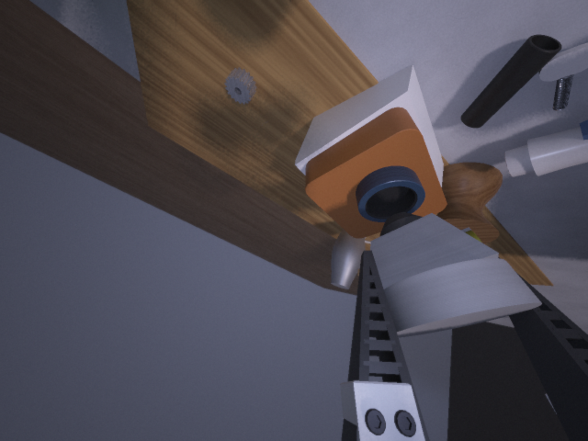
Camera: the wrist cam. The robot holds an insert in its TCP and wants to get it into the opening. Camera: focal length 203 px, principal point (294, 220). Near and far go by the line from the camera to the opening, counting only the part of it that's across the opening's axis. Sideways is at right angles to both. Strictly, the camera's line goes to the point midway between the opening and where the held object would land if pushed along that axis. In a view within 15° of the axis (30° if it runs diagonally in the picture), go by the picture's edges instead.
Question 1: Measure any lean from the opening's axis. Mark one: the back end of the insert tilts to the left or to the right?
right
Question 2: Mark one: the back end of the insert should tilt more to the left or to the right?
left
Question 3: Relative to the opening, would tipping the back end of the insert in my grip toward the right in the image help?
No
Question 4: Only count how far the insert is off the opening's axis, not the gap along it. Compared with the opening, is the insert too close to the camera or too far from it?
Too far
